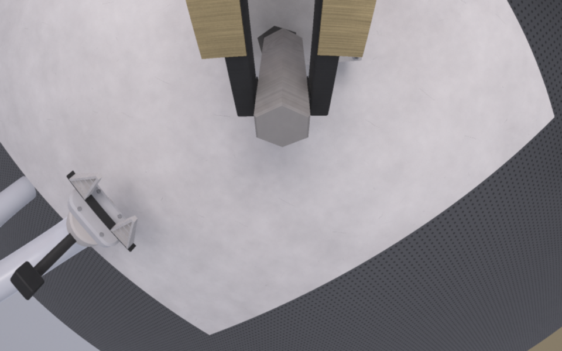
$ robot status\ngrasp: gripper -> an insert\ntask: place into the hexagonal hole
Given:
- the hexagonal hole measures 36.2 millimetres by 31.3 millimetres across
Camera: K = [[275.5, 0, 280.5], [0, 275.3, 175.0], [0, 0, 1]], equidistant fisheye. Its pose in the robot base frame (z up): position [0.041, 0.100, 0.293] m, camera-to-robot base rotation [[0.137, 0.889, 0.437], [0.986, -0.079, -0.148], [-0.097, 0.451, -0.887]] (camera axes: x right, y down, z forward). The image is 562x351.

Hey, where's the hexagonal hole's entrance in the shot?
(278, 43)

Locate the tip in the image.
(283, 46)

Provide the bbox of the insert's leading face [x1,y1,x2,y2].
[265, 30, 300, 61]

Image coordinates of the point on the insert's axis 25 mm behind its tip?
(283, 61)

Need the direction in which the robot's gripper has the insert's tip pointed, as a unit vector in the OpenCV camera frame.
[0.01, -0.81, 0.58]

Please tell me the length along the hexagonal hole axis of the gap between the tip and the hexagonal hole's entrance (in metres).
0.002 m

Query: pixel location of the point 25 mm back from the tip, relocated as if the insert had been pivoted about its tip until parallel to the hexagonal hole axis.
(283, 65)

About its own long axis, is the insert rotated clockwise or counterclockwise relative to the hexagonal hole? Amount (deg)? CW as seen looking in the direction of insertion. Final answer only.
Clockwise, 8.9°

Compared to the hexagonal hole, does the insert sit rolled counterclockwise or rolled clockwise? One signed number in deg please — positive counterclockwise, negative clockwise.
-8.9

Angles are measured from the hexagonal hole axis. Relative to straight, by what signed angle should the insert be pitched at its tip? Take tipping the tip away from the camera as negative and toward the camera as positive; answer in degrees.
+7.8°

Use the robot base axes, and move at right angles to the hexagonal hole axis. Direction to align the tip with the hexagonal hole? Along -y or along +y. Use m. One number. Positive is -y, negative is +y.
0.004

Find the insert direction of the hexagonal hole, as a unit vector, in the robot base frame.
[-0.58, 0.00, -0.81]

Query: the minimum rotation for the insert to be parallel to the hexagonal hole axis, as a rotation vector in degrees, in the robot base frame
[0, 8, 0]
